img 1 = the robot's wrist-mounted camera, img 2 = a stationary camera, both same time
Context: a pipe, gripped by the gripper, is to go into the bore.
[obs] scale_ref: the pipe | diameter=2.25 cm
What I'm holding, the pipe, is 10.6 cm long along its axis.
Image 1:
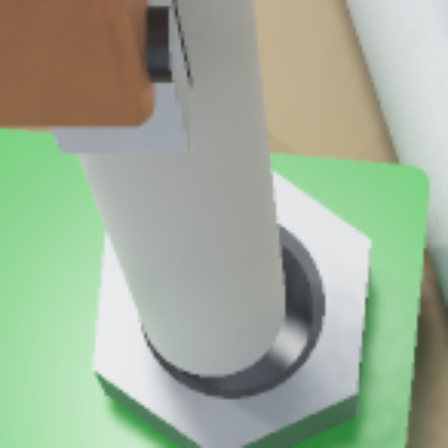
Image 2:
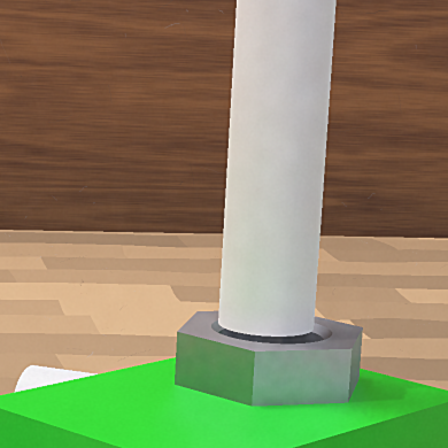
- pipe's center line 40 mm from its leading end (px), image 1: (185, 192)
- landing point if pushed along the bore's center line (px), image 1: (213, 306)
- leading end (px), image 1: (212, 302)
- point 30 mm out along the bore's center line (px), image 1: (215, 227)
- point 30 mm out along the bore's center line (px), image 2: (279, 204)
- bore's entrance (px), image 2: (271, 329)
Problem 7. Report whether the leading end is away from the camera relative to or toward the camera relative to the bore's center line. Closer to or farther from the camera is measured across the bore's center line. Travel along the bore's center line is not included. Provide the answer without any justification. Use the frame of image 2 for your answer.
toward
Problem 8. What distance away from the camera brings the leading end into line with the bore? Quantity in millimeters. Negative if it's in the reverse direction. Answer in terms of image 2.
2.5
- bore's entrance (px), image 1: (231, 304)
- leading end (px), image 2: (265, 325)
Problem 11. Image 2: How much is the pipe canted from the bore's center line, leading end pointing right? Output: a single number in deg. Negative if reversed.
0
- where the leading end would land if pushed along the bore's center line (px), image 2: (265, 331)
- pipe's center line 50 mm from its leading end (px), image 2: (279, 113)
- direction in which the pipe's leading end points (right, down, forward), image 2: [-0.05, 0.98, 0.19]
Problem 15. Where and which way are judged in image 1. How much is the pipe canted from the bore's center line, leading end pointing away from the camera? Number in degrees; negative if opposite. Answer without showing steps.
0
